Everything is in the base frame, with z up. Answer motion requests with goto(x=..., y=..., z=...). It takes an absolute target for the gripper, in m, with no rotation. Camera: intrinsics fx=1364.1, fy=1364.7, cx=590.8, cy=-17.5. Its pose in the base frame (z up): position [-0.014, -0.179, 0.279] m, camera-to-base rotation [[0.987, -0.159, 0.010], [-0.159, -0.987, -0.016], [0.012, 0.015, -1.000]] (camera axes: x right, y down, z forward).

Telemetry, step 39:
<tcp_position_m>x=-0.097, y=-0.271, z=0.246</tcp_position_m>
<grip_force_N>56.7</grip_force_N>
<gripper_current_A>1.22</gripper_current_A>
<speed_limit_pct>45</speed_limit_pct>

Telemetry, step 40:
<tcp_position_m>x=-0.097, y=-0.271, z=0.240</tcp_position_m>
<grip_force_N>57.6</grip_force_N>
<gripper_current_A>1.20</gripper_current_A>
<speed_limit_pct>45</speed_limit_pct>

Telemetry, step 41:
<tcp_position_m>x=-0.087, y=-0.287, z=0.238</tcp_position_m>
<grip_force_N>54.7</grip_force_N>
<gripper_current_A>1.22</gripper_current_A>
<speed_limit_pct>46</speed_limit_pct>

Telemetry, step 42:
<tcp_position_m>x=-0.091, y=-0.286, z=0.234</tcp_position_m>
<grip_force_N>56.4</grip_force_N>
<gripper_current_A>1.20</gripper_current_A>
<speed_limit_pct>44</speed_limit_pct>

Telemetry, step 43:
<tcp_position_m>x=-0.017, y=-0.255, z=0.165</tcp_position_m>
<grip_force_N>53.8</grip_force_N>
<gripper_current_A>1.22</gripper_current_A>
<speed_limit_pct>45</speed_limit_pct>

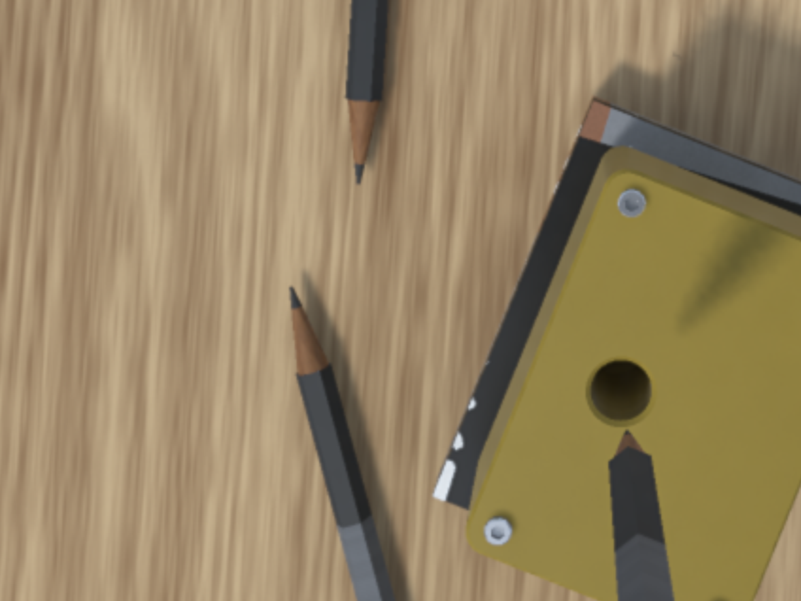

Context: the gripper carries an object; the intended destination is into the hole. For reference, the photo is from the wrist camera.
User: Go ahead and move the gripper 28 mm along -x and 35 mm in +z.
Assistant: goto(x=-0.045, y=-0.255, z=0.200)

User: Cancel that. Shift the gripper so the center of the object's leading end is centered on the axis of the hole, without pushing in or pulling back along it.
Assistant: goto(x=-0.017, y=-0.254, z=0.165)

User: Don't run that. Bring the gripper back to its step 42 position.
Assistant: goto(x=-0.091, y=-0.286, z=0.234)
